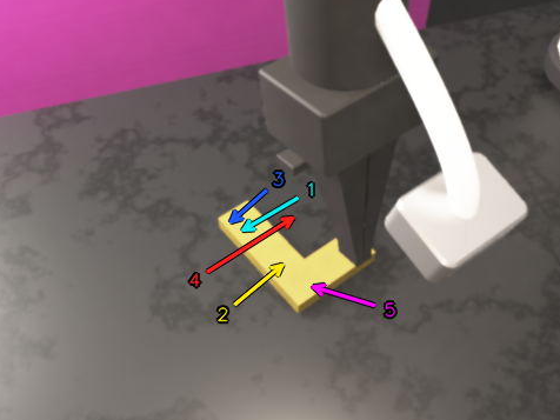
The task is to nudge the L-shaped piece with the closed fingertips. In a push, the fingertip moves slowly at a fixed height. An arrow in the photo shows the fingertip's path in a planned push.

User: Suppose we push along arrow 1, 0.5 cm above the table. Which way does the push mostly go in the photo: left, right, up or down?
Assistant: left

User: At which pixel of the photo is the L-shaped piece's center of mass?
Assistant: (293, 256)

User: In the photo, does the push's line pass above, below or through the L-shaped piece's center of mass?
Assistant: Above it

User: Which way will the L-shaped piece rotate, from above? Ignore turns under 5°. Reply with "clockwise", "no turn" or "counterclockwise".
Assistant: counterclockwise
